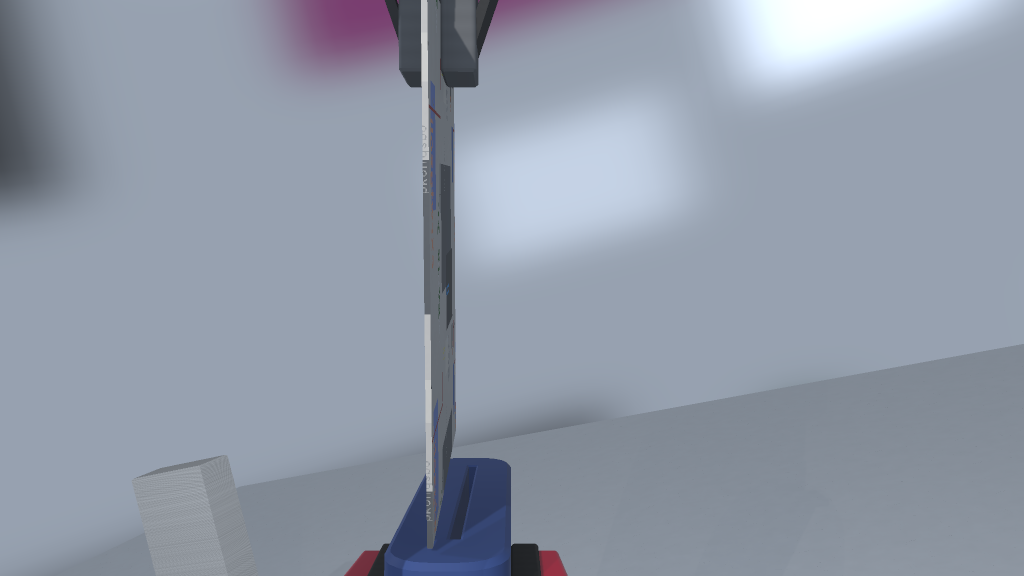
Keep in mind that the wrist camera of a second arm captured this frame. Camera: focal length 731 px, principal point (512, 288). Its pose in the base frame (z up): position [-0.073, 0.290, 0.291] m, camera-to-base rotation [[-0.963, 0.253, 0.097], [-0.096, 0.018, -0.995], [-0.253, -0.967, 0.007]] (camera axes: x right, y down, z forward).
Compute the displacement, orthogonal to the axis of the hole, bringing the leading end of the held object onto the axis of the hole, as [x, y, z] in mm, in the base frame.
[-2.6, -8.3, -1.0]
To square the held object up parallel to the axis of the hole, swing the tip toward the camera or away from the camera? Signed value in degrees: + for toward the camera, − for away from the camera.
10
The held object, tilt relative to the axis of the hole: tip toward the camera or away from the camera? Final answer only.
away
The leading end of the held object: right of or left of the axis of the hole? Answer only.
left
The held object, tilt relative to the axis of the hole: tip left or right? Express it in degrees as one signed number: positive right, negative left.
0
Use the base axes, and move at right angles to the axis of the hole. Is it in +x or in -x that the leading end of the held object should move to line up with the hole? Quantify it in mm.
-x, 2.6 mm
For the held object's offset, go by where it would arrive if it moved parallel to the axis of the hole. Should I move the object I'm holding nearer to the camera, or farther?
I should move it farther.
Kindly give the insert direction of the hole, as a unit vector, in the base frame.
[0.25, 0.04, -0.97]
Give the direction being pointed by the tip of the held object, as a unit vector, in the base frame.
[0.27, -0.12, -0.95]
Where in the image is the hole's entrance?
(465, 495)
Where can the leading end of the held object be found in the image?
(444, 479)
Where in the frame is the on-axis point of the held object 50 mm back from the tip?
(442, 217)
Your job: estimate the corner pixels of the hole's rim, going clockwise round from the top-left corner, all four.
(468, 465), (476, 465), (460, 537), (449, 537)
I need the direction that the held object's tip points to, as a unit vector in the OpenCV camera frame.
[-0.01, 0.99, 0.14]
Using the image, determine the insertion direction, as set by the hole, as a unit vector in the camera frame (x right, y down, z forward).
[0.00, 1.00, -0.02]
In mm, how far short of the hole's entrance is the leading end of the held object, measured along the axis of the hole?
5.1 mm
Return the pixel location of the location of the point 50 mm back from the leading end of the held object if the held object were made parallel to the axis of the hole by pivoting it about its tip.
(444, 218)
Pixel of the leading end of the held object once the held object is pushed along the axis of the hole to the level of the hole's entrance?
(444, 505)
